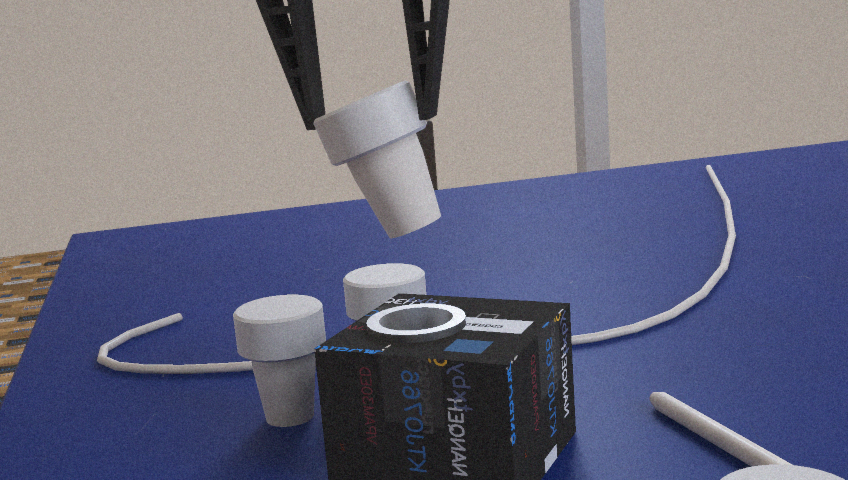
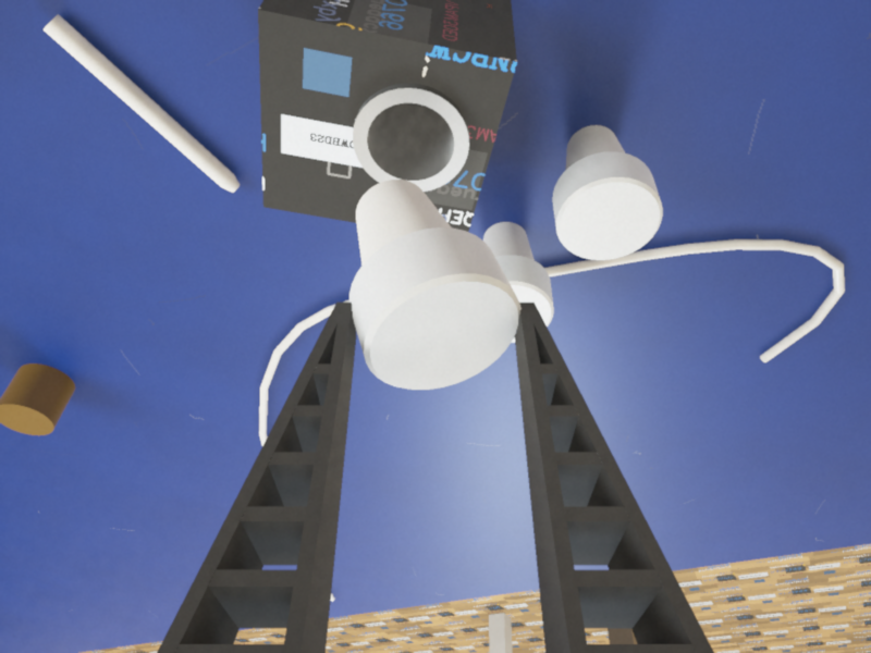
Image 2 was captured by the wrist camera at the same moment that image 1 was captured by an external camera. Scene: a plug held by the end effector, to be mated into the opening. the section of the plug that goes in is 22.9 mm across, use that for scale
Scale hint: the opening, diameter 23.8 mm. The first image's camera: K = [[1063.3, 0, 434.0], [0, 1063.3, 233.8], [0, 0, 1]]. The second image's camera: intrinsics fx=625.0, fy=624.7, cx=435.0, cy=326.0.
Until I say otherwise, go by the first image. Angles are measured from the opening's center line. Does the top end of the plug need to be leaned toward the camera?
Yes
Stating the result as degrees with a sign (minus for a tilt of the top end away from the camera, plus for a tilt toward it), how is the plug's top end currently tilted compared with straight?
-5°
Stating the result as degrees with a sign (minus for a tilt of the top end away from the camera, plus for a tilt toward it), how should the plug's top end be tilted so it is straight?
+5°
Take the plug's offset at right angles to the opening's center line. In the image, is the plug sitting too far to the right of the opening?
Yes
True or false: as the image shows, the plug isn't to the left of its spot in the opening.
True
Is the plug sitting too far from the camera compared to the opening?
No
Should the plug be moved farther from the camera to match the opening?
Yes
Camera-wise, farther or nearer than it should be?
Nearer
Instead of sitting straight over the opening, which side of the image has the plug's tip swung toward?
Right
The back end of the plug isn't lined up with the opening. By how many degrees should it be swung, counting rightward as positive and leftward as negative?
+19°
